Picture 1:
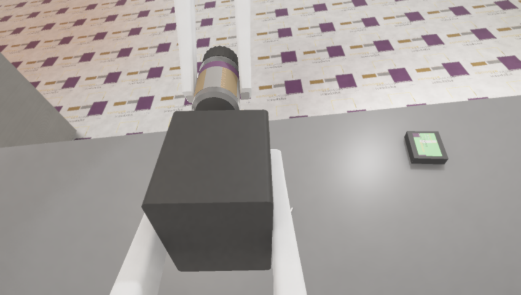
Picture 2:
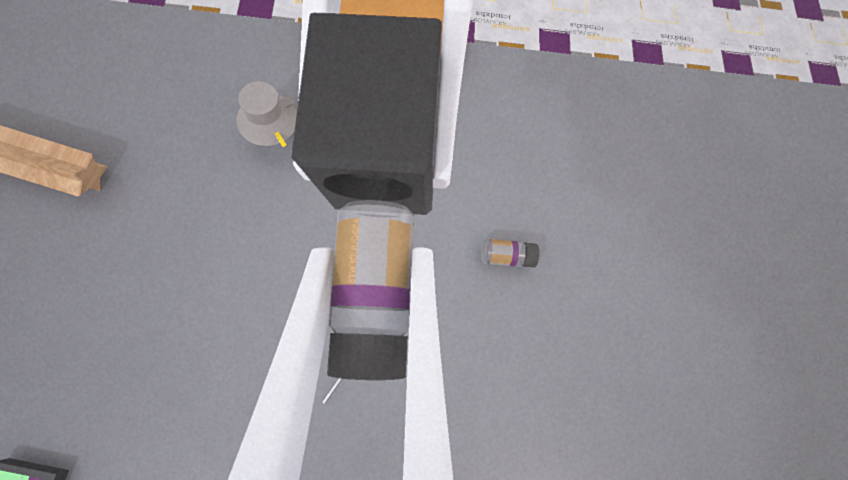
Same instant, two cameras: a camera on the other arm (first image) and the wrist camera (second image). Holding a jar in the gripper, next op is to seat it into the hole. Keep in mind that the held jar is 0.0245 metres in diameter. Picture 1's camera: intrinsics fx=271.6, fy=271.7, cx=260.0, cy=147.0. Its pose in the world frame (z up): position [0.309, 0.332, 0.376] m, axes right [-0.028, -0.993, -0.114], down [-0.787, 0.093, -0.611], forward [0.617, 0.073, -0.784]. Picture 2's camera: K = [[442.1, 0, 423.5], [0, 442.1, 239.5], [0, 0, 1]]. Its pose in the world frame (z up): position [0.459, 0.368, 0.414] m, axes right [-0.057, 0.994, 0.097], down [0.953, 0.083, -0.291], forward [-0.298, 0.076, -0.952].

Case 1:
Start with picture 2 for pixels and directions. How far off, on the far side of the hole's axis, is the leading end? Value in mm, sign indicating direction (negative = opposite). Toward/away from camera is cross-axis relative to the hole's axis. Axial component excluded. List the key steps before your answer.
Picture 2: leading end at (377, 209), hole at (368, 188)
Picture 1: leading end at (215, 113), hole at (226, 141)
Let g be the gap along the axis, d the offset away from picture 2's camera, and s the offset to the right in picture 2
s ≈ 3.5 mm
In picture 2 it looks 6.2 mm out along the axis: 0.96 g + 0.28 d = 6.2
In picture 1 it looks 13.5 mm out along the axis: 0.7 g - 0.68 d - 0.23 s = 13.5
Solving: g = 9.7 mm, d = -11.1 mm
So: -11.1
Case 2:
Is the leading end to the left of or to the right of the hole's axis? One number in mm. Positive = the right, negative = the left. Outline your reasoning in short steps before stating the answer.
Leading end at (377, 209), hole at (368, 188)
Gap along the axis ≈ 9.7 mm
Pushed straight in, it lands at (379, 180)
Its miss has a component of 10.5 px to the right
Scale that way ≈ 3.0 px/mm
Offset = 10.5 / 3.0 = 3.5 mm
So: 3.5
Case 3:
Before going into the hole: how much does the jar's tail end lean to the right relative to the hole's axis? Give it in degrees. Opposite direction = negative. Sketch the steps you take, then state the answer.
Leading end at (377, 209)
50 mm back along its center line: (367, 371)
If it were straight, that would be at (362, 371)
The difference has a component of 4.4 px to the right
At about 3.37 px/mm, that's 4.4 / 3.37 = 1.3 mm
Its tail end leans asin(1.3 / 50) = 1° that way, so its leading end points to the left
So: 1
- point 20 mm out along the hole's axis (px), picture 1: (228, 116)
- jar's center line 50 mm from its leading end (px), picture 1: (221, 64)
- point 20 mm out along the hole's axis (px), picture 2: (363, 245)
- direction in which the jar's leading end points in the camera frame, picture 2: [0.04, -0.98, 0.20]
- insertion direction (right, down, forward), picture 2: [0.07, -0.98, 0.18]
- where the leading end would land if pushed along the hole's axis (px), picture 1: (213, 126)
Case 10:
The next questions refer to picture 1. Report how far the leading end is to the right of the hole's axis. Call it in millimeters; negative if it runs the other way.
-7.2
